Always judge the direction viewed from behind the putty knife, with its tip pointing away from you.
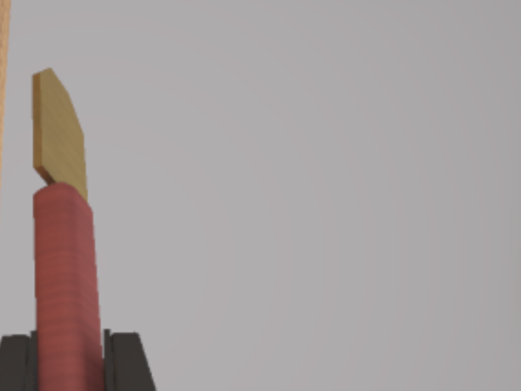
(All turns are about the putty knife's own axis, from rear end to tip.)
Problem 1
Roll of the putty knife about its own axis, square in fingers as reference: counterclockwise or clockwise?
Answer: counterclockwise
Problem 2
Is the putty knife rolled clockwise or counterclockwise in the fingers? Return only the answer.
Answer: counterclockwise
